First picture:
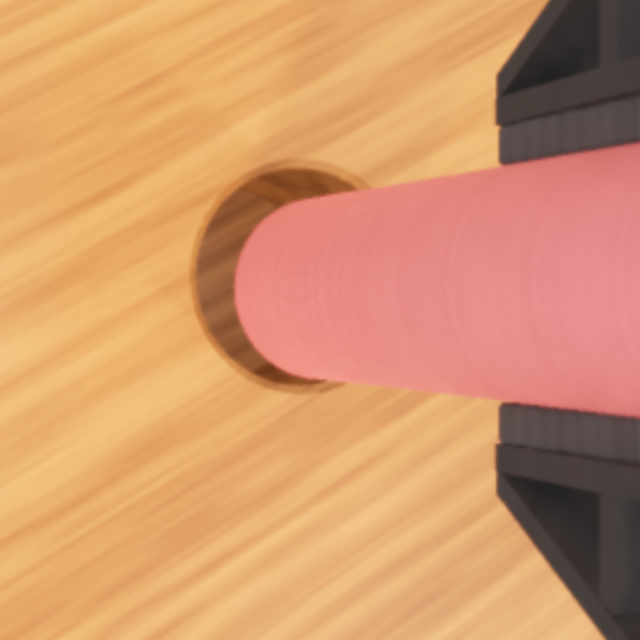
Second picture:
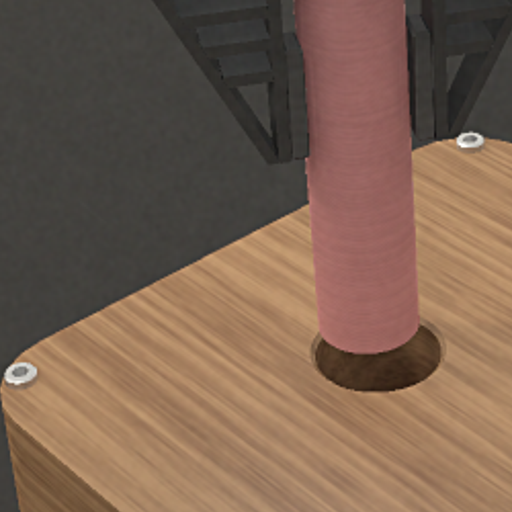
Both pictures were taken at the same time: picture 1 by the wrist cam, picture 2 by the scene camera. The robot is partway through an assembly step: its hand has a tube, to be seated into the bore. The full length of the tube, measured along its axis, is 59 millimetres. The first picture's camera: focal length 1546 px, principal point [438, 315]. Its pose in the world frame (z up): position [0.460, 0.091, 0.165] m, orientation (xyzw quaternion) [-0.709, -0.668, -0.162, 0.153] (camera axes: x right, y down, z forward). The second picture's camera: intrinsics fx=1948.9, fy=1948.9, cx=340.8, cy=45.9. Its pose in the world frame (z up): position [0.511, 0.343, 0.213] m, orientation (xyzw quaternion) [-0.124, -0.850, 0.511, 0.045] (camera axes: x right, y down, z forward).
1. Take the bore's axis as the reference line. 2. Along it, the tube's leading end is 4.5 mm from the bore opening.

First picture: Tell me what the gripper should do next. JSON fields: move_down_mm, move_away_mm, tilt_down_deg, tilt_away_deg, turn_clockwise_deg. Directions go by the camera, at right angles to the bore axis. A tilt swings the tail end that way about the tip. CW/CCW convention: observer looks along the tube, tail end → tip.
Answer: {"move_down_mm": -1.0, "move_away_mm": 0.4, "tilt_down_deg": 0, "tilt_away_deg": 0, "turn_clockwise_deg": 0}
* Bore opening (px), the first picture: [304, 276]
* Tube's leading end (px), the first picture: [320, 288]
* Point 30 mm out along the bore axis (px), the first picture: [477, 265]
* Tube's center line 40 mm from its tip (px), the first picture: [598, 281]
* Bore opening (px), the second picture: [378, 349]
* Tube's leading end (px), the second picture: [368, 322]
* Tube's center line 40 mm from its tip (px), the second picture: [353, 65]
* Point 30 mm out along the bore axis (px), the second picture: [368, 162]
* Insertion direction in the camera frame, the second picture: [0.05, 0.88, 0.47]
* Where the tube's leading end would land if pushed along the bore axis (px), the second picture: [370, 349]
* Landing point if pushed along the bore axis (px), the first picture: [300, 289]
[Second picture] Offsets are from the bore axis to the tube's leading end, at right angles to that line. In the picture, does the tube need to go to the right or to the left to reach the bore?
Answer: It needs to go to the right.
